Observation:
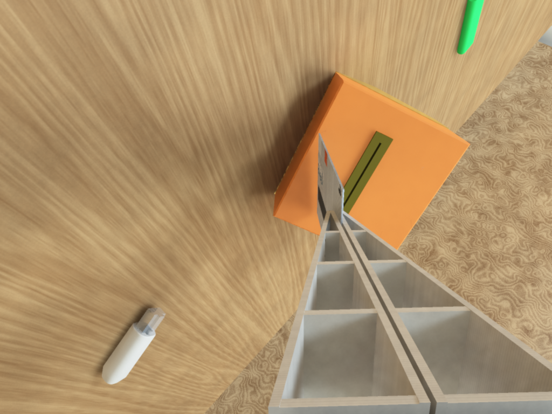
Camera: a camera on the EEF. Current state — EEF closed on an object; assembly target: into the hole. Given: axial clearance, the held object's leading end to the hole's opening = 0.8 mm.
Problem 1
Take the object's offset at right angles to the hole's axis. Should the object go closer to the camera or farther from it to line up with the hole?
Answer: Farther

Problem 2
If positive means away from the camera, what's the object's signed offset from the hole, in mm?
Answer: -12.3 mm

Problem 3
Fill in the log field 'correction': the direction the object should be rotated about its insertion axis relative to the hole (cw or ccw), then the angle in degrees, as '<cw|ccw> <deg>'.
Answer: cw 26

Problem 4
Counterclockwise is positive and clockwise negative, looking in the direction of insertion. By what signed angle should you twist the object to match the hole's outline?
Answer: -26°

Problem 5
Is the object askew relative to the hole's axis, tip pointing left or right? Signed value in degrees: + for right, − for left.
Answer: -2

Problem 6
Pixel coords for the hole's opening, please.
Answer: [358, 180]

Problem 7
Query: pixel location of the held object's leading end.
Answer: [318, 174]

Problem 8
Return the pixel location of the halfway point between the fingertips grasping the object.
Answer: [334, 227]

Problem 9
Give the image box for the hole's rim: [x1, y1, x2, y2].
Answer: [337, 144, 380, 214]

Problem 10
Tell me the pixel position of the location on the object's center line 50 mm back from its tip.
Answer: [329, 209]

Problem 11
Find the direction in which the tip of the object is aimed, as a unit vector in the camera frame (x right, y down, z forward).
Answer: [-0.03, -0.44, 0.90]

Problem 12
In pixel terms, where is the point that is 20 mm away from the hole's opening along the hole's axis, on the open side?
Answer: [363, 192]

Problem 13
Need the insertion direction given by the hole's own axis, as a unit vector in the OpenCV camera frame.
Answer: [0.02, -0.42, 0.91]

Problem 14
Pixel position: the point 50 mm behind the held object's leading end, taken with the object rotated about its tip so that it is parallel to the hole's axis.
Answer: [324, 207]

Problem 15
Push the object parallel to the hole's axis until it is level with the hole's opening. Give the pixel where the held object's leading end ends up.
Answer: [318, 174]
